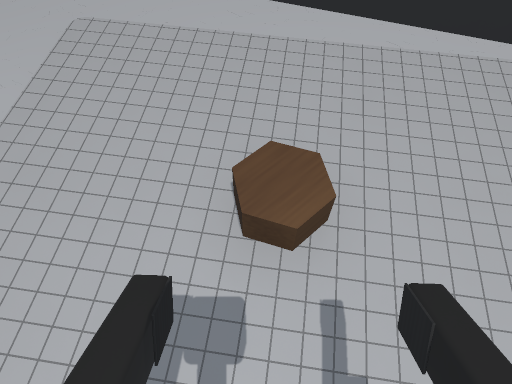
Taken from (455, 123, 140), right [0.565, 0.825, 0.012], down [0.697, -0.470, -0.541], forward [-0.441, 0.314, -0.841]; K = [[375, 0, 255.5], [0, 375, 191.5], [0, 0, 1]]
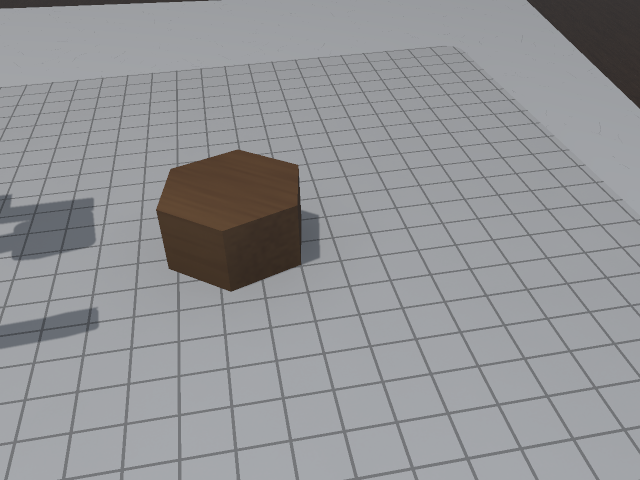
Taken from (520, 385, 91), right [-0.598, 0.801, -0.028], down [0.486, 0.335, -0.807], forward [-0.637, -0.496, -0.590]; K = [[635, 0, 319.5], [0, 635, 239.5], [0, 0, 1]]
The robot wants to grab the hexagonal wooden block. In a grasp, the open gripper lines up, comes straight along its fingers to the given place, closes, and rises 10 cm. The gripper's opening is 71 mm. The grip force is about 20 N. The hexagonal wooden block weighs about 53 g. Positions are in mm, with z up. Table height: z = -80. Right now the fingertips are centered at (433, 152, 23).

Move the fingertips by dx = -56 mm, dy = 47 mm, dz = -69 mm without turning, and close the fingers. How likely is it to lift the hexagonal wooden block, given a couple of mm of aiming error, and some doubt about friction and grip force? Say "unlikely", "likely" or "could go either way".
unlikely
